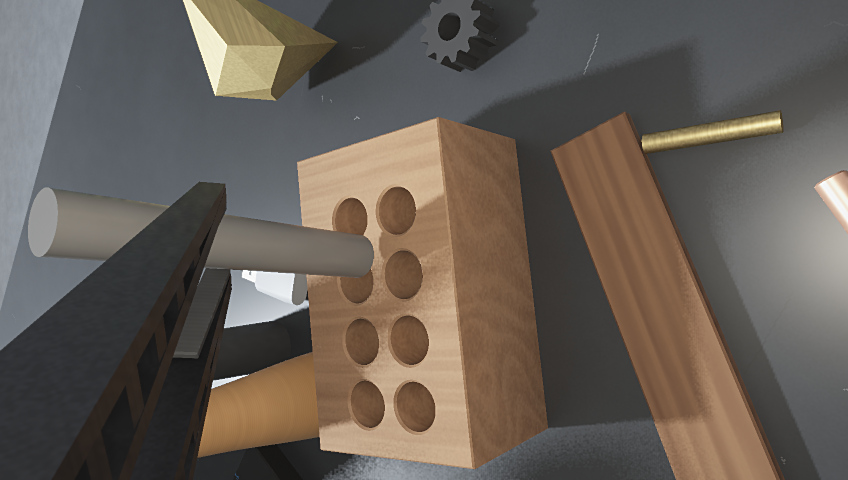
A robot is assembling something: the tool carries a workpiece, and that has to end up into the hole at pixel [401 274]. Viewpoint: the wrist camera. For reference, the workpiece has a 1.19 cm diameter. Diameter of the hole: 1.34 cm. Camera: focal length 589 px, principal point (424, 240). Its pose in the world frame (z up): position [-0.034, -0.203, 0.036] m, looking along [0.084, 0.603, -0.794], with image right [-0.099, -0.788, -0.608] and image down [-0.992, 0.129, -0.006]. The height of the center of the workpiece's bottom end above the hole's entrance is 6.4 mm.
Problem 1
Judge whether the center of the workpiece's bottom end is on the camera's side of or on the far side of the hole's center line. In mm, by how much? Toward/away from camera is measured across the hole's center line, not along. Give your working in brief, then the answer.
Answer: Leading end at (357, 256), hole at (401, 274)
Gap along the axis ≈ 6.4 mm
Pushed straight in, it lands at (373, 255)
Its miss has a component of 27.2 px away from the camera
Scale that way ≈ 2.71 px/mm
Offset = 27.2 / 2.71 = 10.0 mm
=> Far side, 10.0 mm
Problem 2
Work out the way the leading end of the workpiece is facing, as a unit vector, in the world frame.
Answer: [-0.09, 0.02, -1.00]
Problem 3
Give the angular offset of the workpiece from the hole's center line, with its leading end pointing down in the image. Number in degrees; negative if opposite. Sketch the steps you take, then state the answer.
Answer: Leading end at (357, 256)
50 mm back along its center line: (192, 238)
If it were straight, that would be at (190, 259)
The difference has a component of 21.5 px up in the image
At about 4.81 px/mm, that's 21.5 / 4.81 = 4.5 mm
Its tail end leans asin(4.5 / 50) = 5° that way, so its leading end points down in the image
=> +5
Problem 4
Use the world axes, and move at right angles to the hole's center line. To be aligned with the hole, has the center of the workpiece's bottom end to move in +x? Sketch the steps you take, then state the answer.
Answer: Move down in the image ≈ 5.6 mm, along [-1.00, 0.07, 0.00]
Move away from the camera ≈ -10.0 mm, along [0.07, 1.00, 0.00]
x: 5.6 × -1.0 + -10.0 × 0.07 = -6.3 mm
=> No
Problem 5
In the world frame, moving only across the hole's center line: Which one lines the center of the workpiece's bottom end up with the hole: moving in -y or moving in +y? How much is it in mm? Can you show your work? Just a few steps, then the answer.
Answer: Move down in the image ≈ 5.6 mm, along [-1.00, 0.07, 0.00]
Move away from the camera ≈ -10.0 mm, along [0.07, 1.00, 0.00]
y: 5.6 × 0.07 + -10.0 × 1.0 = -9.6 mm
=> -y, 9.6 mm
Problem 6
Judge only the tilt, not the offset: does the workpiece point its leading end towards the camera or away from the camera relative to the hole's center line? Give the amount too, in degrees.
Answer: Away, 1°
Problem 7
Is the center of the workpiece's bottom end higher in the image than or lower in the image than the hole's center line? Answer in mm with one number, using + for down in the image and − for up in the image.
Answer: -5.6
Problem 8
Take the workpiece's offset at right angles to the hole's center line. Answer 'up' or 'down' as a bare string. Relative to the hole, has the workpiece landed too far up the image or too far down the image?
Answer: up
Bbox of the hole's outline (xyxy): [383, 250, 420, 299]
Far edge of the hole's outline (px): (383, 275)
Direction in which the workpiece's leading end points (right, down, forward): [0.60, 0.10, 0.80]
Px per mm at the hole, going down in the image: 3.7
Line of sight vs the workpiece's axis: 43°
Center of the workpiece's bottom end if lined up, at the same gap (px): (386, 275)
